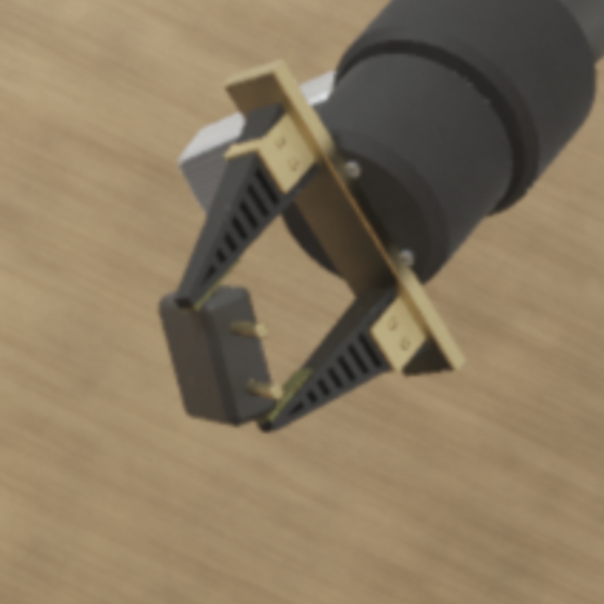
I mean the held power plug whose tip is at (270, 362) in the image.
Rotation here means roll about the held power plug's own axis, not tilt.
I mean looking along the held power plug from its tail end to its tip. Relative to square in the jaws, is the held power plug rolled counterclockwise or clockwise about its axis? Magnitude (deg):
Counterclockwise, 19.4°
